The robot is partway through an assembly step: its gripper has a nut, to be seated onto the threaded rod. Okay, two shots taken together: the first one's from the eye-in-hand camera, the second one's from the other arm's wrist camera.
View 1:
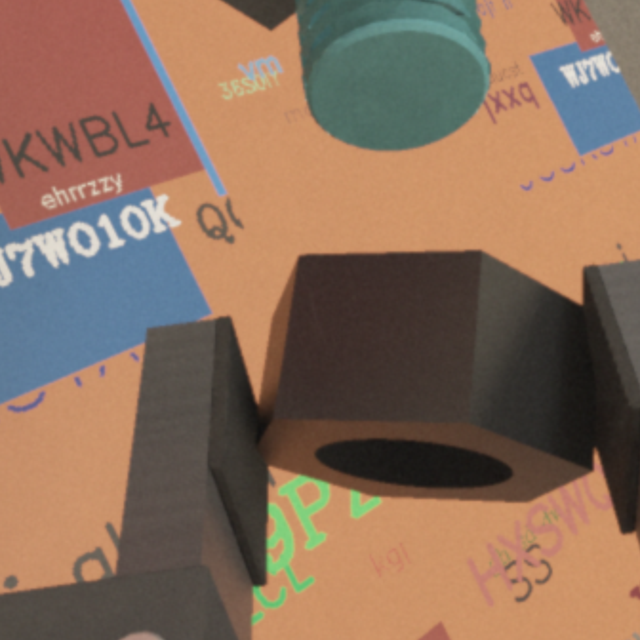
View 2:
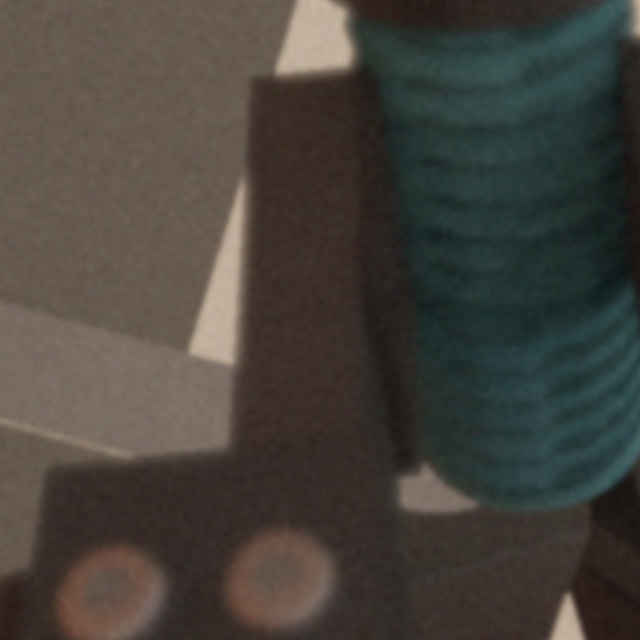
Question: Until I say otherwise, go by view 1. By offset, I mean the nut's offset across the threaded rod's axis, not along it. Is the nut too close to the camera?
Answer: No.
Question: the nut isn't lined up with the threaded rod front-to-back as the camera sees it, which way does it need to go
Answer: forward, toward the camera
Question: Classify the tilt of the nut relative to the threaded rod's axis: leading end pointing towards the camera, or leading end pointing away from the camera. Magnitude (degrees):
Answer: towards, 8 deg
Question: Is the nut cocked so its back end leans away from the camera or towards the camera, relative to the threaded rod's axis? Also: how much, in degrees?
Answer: away, 8 deg
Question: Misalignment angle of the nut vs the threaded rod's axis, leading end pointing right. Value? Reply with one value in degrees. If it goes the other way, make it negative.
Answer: 13
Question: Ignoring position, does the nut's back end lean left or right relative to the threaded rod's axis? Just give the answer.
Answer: left
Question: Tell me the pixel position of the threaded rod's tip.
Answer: (398, 95)
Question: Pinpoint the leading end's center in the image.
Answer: (428, 313)
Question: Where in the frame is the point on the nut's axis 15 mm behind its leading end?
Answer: (415, 446)
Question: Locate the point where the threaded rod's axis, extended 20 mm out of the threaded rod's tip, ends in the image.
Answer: (423, 254)
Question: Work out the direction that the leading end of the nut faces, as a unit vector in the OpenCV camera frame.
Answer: [0.09, -0.91, 0.40]
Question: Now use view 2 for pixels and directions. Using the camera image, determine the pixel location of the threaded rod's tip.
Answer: (530, 418)
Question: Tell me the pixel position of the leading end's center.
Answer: (423, 423)
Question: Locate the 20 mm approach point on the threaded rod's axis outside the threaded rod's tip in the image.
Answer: (545, 569)
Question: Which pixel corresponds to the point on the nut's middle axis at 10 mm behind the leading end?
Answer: (406, 492)
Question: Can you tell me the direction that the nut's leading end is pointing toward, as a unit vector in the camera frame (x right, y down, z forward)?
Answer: [0.17, -0.82, -0.55]
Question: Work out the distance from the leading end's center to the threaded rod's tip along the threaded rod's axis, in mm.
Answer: 16.1 mm
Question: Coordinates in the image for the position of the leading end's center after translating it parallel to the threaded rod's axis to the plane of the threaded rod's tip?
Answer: (404, 302)
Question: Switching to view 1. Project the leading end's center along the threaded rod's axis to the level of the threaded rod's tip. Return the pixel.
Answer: (411, 196)
